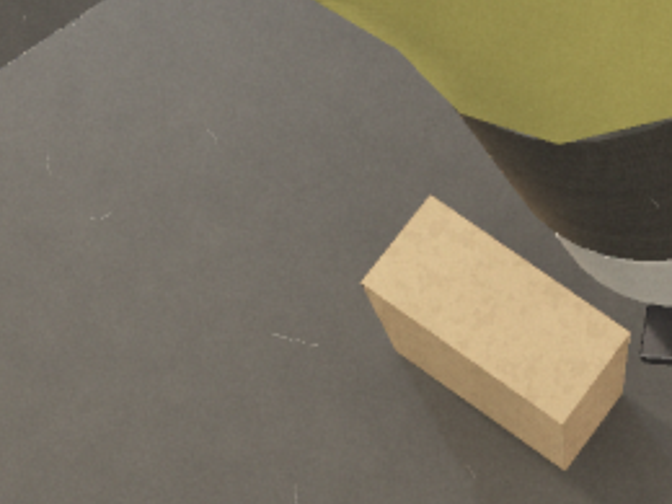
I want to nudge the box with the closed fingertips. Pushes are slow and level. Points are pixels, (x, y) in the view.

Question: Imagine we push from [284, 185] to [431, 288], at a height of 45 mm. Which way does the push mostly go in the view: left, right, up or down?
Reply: right

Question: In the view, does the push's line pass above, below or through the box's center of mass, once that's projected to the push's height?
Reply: Through it

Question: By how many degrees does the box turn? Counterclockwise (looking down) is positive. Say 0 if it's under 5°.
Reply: 0
